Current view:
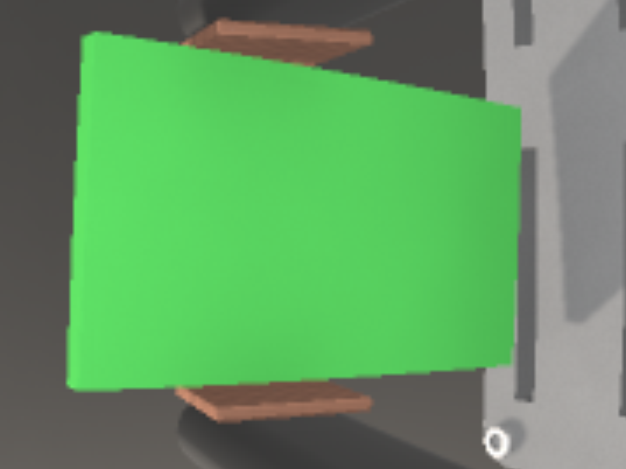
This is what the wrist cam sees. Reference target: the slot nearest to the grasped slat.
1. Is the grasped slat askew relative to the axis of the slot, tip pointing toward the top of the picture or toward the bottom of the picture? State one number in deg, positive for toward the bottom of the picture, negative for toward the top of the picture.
3
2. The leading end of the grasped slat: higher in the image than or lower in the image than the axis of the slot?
Higher
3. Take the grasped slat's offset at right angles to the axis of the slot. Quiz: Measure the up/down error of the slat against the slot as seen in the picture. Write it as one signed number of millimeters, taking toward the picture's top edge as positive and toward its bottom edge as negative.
+7.6 mm
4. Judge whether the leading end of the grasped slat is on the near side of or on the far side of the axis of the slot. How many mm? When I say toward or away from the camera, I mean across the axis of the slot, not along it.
Near side, 0.8 mm
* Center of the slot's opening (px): (527, 275)
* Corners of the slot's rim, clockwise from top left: (517, 148), (537, 146), (533, 402), (514, 399)
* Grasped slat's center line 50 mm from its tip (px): (302, 223)
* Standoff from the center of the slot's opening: 5.8 mm
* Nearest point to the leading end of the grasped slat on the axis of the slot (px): (509, 276)
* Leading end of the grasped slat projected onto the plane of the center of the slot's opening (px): (529, 235)
